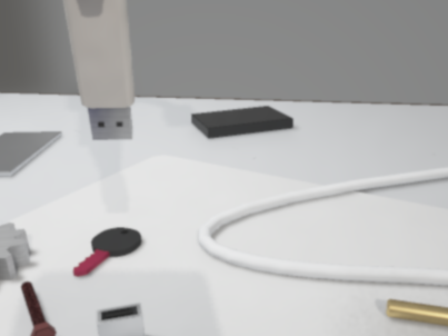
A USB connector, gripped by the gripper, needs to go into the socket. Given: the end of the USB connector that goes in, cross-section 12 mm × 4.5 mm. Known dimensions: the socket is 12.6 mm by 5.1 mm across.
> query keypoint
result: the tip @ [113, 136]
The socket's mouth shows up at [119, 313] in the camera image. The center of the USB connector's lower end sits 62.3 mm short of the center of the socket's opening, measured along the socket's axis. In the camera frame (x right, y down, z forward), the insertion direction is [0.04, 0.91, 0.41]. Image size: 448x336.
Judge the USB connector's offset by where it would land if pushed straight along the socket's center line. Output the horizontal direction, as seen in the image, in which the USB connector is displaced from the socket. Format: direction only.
right
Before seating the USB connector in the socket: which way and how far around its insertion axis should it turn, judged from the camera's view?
counterclockwise 8°
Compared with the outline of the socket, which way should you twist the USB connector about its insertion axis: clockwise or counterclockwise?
Twist it counterclockwise.
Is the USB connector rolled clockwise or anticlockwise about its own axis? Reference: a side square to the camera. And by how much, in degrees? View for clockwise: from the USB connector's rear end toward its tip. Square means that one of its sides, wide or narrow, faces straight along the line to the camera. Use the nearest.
Clockwise, 8°
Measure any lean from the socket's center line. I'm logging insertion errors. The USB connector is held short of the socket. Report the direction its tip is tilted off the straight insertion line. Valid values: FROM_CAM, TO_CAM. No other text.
FROM_CAM
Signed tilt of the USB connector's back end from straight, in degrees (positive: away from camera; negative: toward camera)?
-19°
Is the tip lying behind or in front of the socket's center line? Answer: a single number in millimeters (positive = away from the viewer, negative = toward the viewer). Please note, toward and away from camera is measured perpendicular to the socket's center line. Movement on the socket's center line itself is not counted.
4.0
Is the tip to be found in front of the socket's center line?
No
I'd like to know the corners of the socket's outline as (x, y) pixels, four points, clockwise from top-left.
[100, 311], [136, 305], [138, 314], [101, 320]
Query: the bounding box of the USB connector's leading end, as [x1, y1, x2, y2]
[92, 131, 133, 140]
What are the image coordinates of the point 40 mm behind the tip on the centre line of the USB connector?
[95, 1]
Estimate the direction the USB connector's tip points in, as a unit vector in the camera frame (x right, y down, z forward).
[-0.04, 0.73, 0.68]
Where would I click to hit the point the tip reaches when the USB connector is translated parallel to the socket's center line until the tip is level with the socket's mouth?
[134, 303]
